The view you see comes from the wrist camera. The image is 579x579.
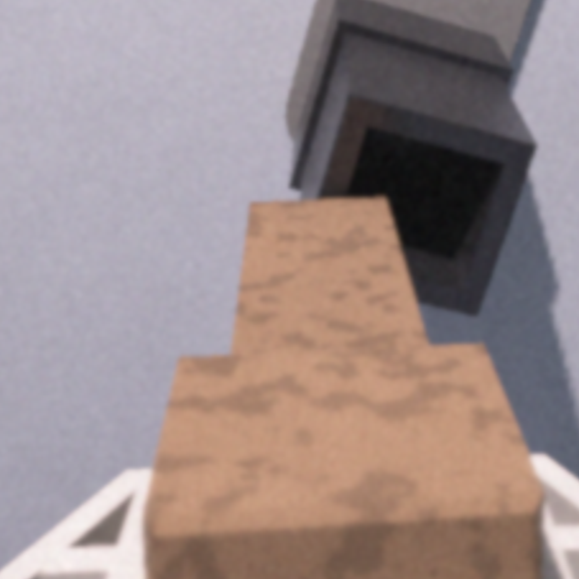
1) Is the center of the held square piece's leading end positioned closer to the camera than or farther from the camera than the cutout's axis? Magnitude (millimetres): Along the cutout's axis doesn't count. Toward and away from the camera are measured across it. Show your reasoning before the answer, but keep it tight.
Tip at (318, 263), cutout at (415, 210)
Gap along the axis ≈ 3.9 mm
Pushed straight in, it lands at (319, 253)
Its miss has a component of 35.1 px farther from the camera
Scale that way ≈ 6.05 px/mm
Offset = 35.1 / 6.05 = 5.8 mm
=> 5.8 mm farther

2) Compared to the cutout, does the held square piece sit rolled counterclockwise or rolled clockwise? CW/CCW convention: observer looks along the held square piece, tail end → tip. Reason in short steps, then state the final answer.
Across its tip, its midline runs from (251, 265) to (385, 261)
Matched to the cutout, that would run from (253, 247) to (382, 278)
So it's rolled about 16° counterclockwise
=> counterclockwise

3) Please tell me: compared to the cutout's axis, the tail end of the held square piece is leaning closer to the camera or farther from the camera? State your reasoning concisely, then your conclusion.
If it were straight, the held square piece would be seen about 23° from end-on
It's seen about 18° from end-on
Its tail end leans 23 - 18 = 5° closer to the camera, so its tip points farther from the camera
=> closer

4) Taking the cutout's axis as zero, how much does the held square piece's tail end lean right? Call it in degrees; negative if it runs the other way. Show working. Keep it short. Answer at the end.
Tip at (318, 263)
50 mm back along its center line: (329, 408)
If it were straight, that would be at (313, 445)
The difference has a component of 19.4 px right
At about 9.2 px/mm, that's 19.4 / 9.2 = 2.1 mm
Its tail end leans asin(2.1 / 50) = 2° that way, so its tip points left
=> 2

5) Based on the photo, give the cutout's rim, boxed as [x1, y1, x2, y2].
[326, 125, 505, 290]

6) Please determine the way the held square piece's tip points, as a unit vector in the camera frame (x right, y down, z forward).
[-0.14, -0.20, 0.97]

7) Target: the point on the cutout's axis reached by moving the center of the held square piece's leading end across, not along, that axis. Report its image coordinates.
(417, 219)

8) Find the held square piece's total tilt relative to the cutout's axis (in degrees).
5
